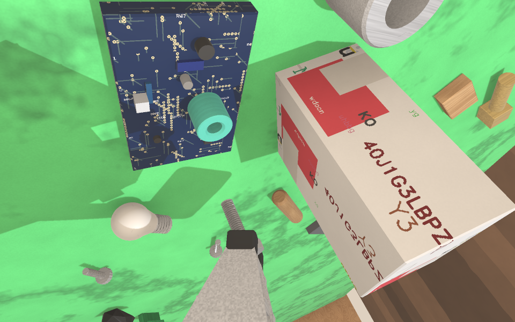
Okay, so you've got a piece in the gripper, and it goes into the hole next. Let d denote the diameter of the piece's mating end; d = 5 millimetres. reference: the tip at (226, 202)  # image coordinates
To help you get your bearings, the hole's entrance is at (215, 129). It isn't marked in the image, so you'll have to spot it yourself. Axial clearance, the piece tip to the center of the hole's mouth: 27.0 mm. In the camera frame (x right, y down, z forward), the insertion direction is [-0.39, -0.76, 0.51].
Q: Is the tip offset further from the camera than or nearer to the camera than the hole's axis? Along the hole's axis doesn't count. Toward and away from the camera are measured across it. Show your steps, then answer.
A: Tip at (226, 202), hole at (215, 129)
Gap along the axis ≈ 27.0 mm
Pushed straight in, it lands at (205, 150)
Its miss has a component of 16.1 px further from the camera
Scale that way ≈ 1.46 px/mm
Offset = 16.1 / 1.46 = 11.0 mm
Answer: Further
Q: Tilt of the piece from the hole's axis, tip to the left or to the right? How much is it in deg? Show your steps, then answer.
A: Tip at (226, 202)
10 mm back along its center line: (235, 224)
If it were straight, that would be at (235, 224)
The difference has a component of 0.2 px to the right
At about 2.67 px/mm, that's 0.2 / 2.67 = 0.1 mm
Its tail end leans asin(0.1 / 10) = 1° that way, so its tip points to the left
Answer: 1° left
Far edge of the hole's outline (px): (217, 134)
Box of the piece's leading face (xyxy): [220, 198, 232, 205]
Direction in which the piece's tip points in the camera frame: [-0.40, -0.78, 0.48]
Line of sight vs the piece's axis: 66°
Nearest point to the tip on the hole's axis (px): (239, 181)
